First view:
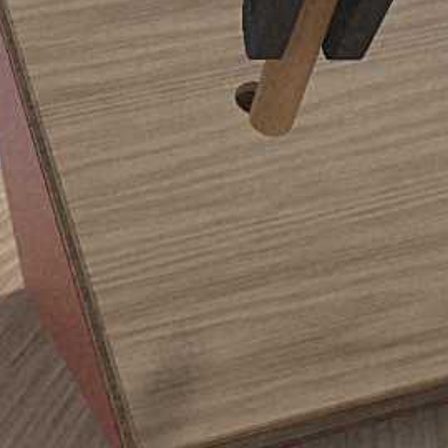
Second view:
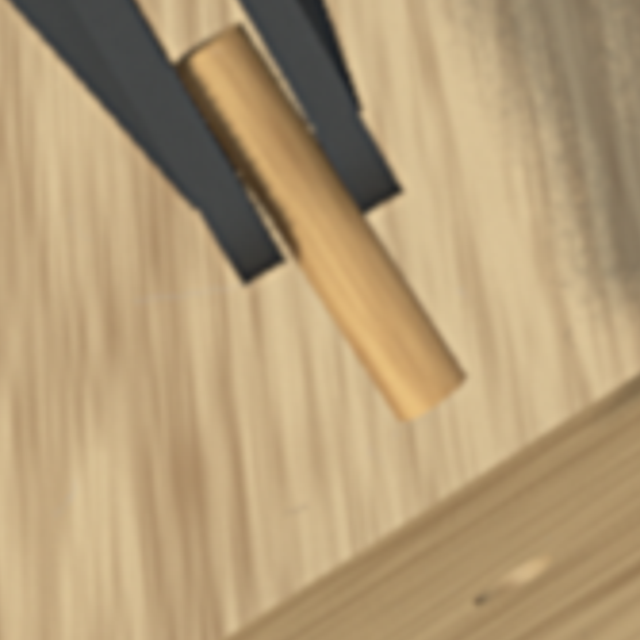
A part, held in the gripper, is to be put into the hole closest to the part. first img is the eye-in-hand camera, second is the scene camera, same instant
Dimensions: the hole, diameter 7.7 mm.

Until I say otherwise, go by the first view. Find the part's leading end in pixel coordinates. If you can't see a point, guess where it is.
(270, 119)
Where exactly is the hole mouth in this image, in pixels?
(255, 98)
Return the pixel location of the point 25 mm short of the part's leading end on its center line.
(306, 12)
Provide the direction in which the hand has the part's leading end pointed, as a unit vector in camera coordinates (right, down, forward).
[-0.06, 0.65, 0.76]
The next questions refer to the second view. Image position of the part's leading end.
(432, 397)
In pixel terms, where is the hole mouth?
(513, 580)
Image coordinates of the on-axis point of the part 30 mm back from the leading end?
(251, 115)
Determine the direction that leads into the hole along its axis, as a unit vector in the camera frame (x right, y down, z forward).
[0.49, 0.87, 0.03]
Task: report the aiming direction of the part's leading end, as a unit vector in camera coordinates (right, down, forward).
[0.52, 0.85, 0.13]
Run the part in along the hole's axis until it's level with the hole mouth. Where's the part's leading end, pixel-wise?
(514, 543)
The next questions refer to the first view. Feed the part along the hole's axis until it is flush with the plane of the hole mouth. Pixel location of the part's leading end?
(256, 166)
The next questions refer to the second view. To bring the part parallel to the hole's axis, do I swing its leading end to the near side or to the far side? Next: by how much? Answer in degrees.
Near side, 5°
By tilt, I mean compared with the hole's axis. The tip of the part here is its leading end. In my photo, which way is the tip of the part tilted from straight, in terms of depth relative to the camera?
Away from the camera
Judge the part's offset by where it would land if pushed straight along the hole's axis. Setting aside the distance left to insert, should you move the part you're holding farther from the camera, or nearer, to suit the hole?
Nearer
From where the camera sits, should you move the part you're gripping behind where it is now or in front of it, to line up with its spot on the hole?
In front
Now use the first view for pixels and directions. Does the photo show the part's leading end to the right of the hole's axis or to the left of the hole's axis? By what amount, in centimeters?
Right, 0.35 cm
